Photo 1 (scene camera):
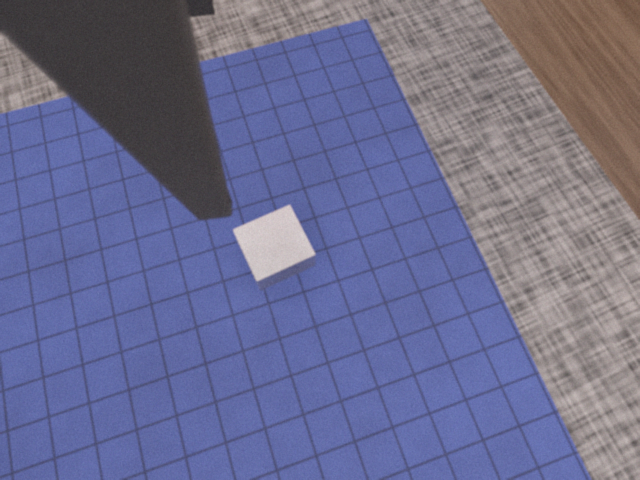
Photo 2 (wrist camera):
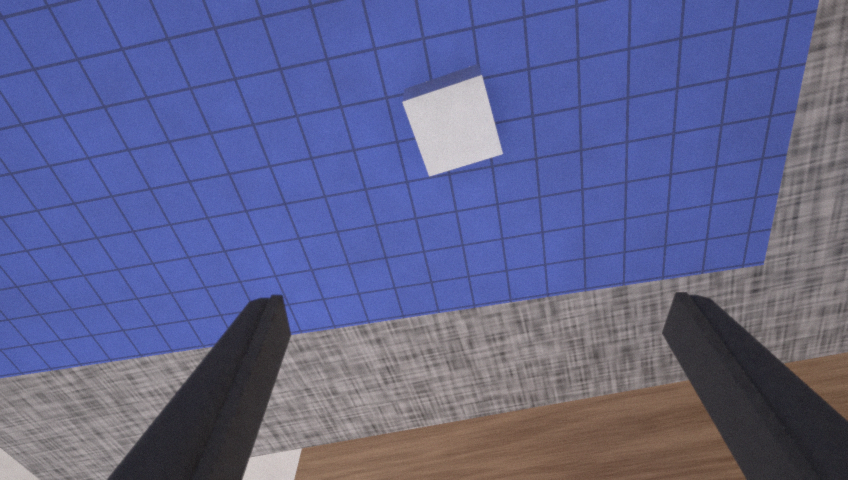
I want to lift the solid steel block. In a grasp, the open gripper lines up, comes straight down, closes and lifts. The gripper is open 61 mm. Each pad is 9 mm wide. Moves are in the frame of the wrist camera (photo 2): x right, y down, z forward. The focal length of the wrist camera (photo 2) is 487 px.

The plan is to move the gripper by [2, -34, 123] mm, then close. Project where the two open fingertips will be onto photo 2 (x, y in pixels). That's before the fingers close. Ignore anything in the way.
[376, 185] and [524, 184]

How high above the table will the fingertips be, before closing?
8 mm

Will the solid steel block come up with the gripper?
No.
